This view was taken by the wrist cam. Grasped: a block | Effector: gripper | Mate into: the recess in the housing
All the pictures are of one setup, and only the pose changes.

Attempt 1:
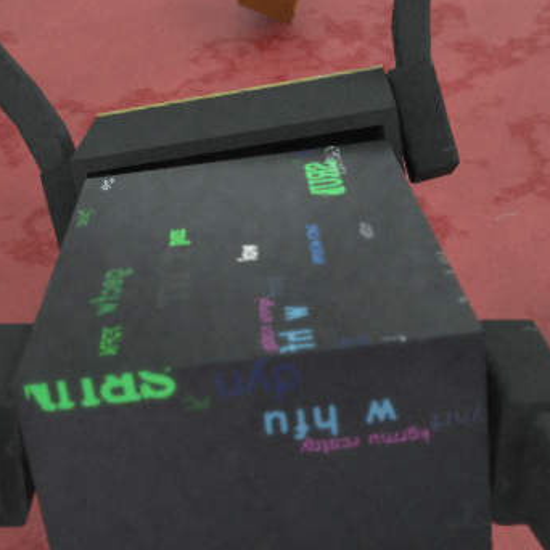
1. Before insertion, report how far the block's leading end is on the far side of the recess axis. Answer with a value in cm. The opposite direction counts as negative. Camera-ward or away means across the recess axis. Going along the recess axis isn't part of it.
0.0
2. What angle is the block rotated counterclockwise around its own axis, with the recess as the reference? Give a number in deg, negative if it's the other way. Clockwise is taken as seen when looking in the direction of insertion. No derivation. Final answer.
-3
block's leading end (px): x=245, y=239
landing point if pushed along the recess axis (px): x=246, y=228

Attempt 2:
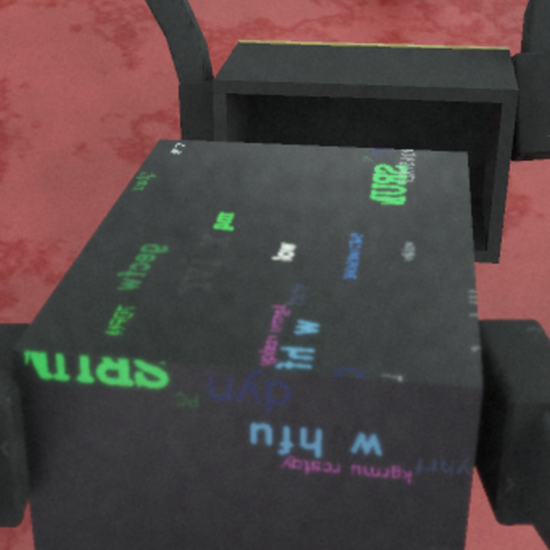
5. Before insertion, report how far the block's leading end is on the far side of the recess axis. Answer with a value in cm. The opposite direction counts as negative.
0.0
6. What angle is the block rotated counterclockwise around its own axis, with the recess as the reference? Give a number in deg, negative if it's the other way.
0
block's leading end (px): x=307, y=226
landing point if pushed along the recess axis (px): x=324, y=164

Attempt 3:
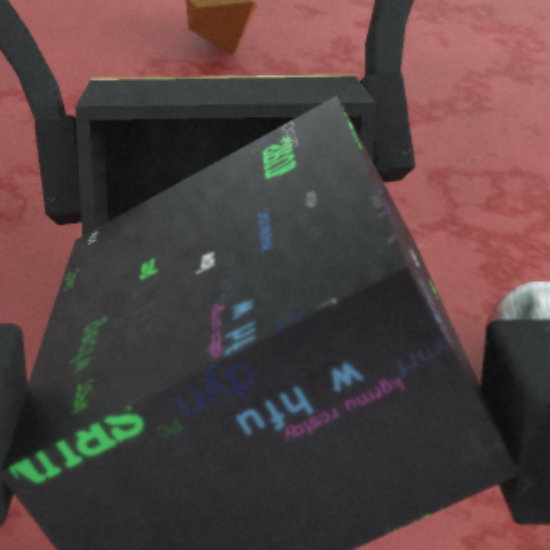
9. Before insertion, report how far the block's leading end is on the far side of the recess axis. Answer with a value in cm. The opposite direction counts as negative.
0.1
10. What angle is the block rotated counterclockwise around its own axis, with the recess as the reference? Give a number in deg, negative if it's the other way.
29
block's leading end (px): x=244, y=239
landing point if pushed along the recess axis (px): x=239, y=197

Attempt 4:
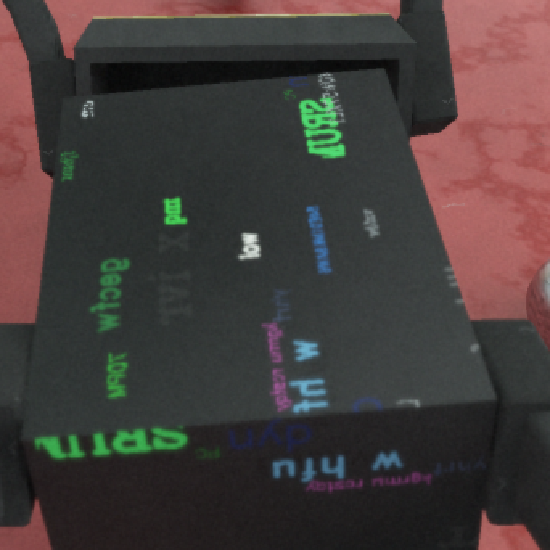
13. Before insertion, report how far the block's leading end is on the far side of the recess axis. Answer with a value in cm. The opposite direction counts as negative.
0.0
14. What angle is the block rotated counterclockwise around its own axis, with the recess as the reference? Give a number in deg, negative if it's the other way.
4
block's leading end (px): x=229, y=160
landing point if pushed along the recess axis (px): x=228, y=147

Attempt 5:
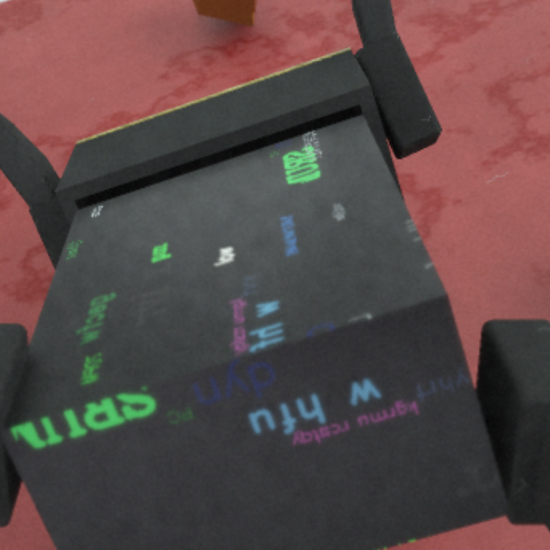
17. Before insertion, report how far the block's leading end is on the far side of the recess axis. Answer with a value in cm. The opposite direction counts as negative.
0.0
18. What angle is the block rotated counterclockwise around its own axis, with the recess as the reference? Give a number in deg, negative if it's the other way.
0
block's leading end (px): x=244, y=239
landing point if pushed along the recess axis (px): x=243, y=229

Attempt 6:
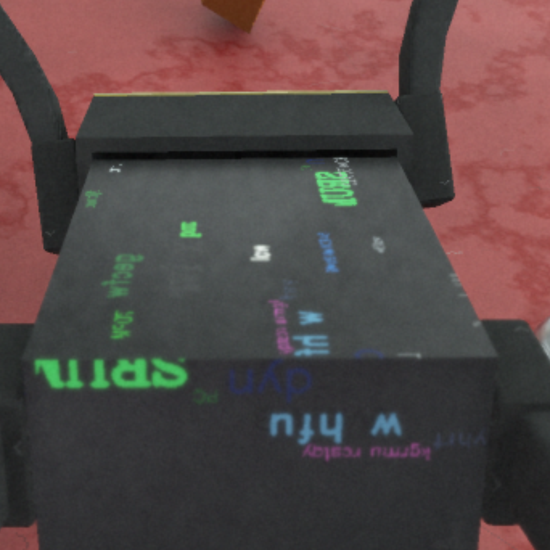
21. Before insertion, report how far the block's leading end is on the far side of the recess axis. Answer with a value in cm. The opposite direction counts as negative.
0.0
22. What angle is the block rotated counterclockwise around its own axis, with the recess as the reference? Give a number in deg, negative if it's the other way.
0
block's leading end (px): x=244, y=239
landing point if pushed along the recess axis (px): x=243, y=233

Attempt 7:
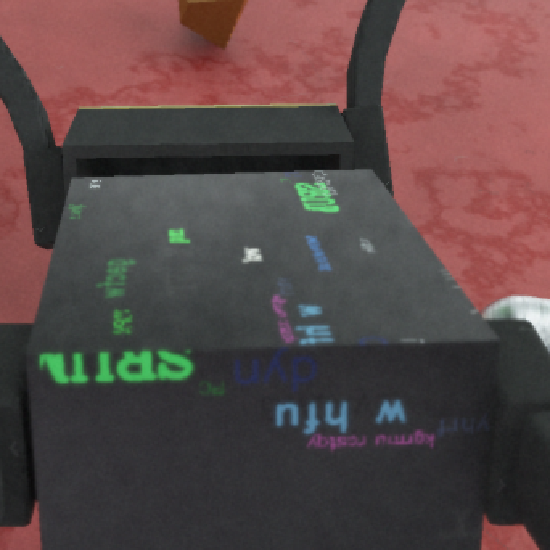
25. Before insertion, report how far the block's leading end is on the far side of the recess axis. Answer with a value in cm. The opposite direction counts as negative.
-0.5
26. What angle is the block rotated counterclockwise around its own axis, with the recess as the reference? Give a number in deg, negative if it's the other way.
0
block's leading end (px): x=223, y=254
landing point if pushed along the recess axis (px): x=221, y=199

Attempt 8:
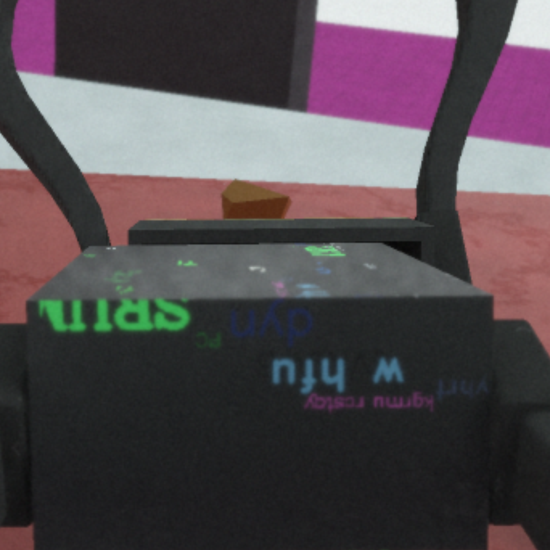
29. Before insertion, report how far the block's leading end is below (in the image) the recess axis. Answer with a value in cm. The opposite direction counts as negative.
-0.1
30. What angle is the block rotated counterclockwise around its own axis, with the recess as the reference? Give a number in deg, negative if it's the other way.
0
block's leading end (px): x=235, y=326
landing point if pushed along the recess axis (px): x=234, y=315
